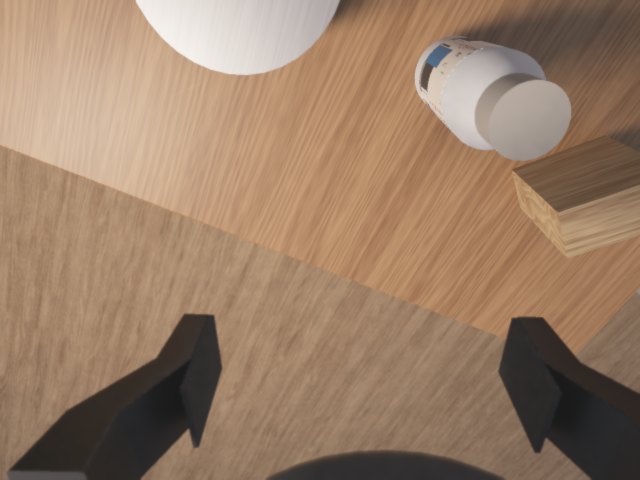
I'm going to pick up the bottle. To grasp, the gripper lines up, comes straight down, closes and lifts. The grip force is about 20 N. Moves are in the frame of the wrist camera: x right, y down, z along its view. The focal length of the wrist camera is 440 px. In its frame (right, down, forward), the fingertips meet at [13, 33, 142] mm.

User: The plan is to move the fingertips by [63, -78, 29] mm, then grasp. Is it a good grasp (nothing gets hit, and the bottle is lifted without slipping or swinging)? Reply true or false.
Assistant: true
